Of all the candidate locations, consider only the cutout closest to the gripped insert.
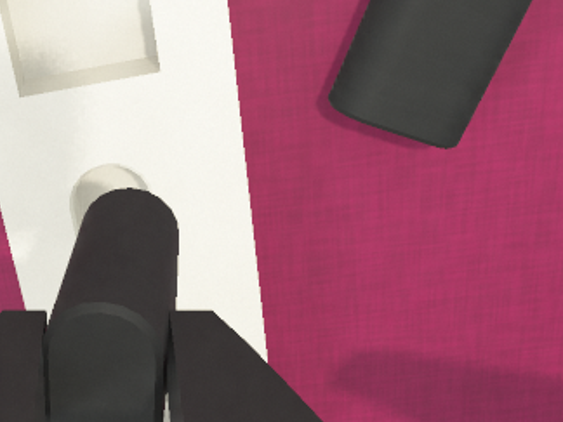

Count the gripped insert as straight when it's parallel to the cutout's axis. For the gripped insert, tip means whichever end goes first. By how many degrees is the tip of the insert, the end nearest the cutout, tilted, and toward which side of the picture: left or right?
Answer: 7° to the right
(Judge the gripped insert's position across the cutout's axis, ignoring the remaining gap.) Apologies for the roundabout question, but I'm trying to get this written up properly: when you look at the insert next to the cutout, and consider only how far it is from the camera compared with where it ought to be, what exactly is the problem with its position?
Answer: It's too close to the camera
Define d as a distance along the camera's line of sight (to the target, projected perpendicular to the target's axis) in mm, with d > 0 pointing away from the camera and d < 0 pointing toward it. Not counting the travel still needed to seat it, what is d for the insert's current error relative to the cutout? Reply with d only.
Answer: -15.7
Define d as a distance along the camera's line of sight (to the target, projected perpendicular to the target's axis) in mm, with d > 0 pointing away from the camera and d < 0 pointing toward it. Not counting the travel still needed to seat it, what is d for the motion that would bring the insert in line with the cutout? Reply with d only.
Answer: 15.7
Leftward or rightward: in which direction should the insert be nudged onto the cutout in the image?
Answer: Leftward
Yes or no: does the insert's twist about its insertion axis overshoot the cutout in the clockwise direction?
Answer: Yes
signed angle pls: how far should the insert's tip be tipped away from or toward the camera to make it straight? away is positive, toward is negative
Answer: +2°
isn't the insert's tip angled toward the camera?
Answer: yes
